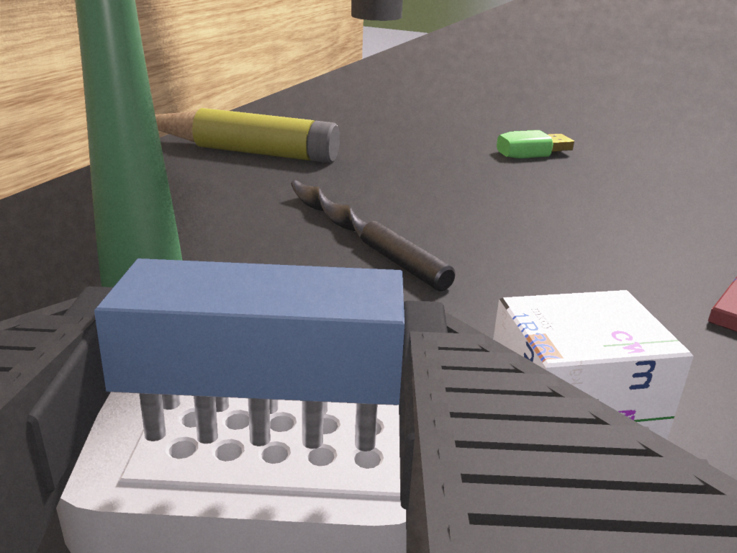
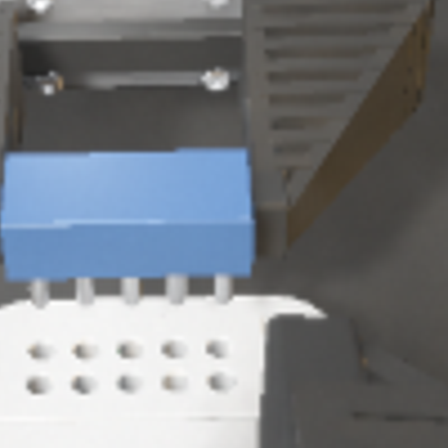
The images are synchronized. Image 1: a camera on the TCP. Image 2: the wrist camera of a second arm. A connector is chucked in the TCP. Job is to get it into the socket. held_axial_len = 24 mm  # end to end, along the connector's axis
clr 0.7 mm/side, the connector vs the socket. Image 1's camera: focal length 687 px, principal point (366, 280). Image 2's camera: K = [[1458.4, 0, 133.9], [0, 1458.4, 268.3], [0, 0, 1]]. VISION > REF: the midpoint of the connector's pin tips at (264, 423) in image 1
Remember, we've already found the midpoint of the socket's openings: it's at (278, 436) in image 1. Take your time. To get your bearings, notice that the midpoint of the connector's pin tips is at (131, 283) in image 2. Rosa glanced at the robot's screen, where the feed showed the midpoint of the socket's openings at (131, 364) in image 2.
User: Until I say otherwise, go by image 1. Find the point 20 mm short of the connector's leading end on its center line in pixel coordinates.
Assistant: (260, 311)

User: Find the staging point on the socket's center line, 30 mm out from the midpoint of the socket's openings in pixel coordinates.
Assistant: (272, 288)

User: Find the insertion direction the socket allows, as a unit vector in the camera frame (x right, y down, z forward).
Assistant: [-0.03, 0.88, 0.48]

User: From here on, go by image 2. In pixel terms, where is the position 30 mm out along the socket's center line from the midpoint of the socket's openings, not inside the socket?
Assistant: (124, 240)

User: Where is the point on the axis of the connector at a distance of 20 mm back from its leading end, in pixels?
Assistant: (127, 202)

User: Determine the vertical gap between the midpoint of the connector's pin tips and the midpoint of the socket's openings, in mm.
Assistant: 11 mm

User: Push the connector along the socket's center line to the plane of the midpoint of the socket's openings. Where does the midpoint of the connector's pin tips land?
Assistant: (134, 326)

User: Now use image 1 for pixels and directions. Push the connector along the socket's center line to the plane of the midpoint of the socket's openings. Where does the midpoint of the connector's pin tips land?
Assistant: (266, 475)

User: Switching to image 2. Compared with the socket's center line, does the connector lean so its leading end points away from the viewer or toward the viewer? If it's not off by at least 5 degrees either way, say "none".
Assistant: none

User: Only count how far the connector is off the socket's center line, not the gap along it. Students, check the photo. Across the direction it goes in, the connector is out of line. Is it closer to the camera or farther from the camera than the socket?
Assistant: Farther

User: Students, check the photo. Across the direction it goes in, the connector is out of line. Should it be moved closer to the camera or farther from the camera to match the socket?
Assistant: Closer

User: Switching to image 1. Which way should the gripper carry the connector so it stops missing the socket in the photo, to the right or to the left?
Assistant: It should carry it to the right.

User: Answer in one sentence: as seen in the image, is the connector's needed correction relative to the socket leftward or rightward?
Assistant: Its needed correction is rightward.
